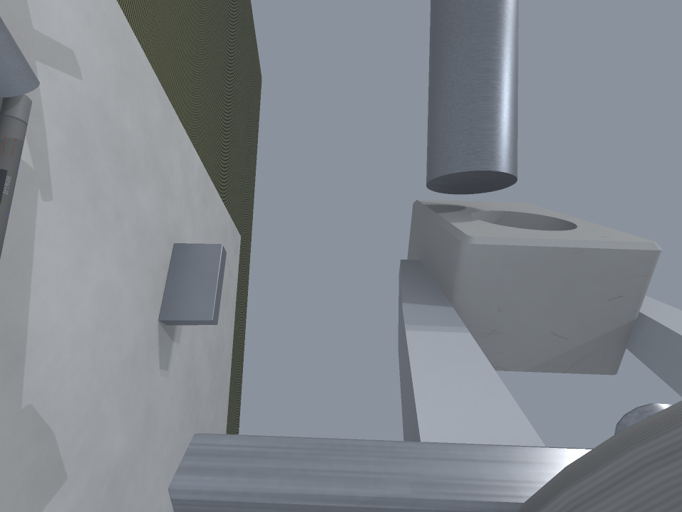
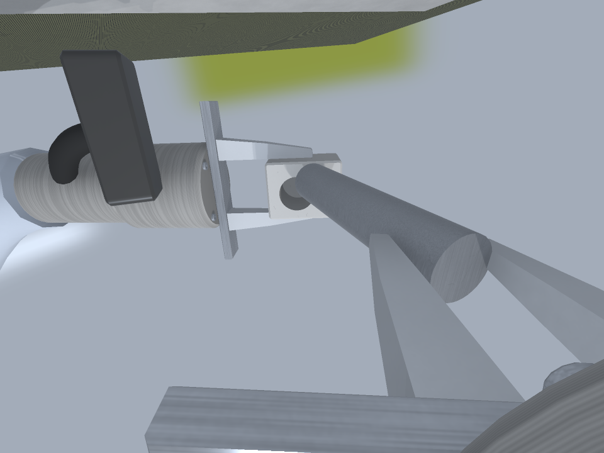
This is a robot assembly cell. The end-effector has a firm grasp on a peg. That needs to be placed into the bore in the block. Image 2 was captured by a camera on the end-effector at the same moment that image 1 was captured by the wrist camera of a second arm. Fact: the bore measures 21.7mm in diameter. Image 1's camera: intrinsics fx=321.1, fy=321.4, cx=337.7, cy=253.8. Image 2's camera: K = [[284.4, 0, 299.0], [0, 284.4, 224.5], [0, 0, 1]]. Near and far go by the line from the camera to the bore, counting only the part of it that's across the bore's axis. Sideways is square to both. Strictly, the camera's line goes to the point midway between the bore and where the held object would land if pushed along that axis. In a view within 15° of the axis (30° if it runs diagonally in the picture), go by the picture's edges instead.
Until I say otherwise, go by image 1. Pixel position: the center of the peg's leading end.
(469, 184)
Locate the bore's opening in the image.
(520, 219)
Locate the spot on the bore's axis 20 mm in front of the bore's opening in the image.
(540, 127)
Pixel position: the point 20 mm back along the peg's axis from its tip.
(470, 108)
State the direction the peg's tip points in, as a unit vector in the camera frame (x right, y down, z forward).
[-0.04, 1.00, -0.06]
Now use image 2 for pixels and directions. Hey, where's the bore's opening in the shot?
(296, 194)
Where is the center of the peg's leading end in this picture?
(312, 181)
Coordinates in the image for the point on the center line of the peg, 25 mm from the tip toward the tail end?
(331, 192)
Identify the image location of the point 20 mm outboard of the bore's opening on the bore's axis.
(295, 204)
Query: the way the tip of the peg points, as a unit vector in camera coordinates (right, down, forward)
[-0.35, -0.36, 0.86]
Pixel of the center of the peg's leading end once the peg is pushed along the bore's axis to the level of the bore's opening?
(312, 178)
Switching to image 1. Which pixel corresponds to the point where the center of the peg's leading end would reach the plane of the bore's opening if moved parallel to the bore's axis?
(465, 210)
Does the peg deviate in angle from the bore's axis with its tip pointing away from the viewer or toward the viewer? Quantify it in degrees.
20.0 deg toward
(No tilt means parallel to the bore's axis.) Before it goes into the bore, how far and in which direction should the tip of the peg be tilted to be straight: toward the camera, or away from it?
20.0° away from the camera
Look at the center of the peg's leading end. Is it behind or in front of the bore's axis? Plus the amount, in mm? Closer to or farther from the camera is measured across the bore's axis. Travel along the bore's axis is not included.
4.9 mm behind
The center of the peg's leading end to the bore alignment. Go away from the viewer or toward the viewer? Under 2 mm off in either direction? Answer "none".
toward
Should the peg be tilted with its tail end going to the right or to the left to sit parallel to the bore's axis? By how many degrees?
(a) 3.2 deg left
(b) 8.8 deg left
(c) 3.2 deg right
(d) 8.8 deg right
d
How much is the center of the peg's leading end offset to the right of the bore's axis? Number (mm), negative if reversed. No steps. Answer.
-12.6
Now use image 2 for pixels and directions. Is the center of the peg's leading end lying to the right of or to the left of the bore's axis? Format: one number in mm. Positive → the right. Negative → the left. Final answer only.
9.3
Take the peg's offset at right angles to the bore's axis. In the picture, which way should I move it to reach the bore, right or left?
left
